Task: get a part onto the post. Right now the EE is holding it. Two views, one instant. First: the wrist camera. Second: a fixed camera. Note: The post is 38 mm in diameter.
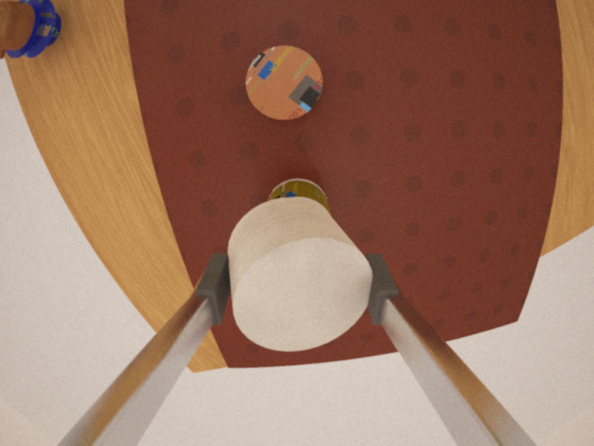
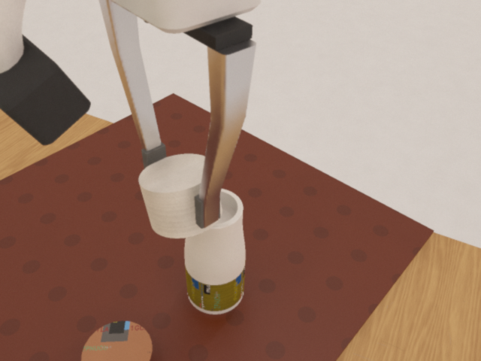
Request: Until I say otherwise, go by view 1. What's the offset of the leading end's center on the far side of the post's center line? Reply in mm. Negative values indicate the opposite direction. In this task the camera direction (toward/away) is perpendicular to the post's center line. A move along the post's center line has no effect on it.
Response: -24.9
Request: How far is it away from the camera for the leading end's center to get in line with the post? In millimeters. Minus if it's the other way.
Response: 24.9
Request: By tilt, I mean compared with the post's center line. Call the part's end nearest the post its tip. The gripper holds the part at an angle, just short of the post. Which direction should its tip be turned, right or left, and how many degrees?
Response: Right, 14 degrees
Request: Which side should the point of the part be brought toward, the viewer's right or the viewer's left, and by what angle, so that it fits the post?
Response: The viewer's right, 14°
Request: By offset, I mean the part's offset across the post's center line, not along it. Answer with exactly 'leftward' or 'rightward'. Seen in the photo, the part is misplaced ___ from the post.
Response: leftward
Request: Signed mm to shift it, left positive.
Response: -5.8 mm
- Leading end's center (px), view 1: [285, 250]
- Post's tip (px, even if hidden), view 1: [298, 284]
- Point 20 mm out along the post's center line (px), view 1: [298, 314]
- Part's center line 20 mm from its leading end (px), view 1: [297, 281]
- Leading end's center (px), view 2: [186, 216]
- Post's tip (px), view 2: [214, 206]
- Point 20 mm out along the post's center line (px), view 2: [213, 184]
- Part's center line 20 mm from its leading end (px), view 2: [180, 188]
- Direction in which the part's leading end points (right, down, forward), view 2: [0.13, 0.85, 0.51]
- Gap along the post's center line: 11.8 mm
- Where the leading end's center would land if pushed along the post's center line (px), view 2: [187, 229]
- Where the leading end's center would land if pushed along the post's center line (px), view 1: [286, 236]
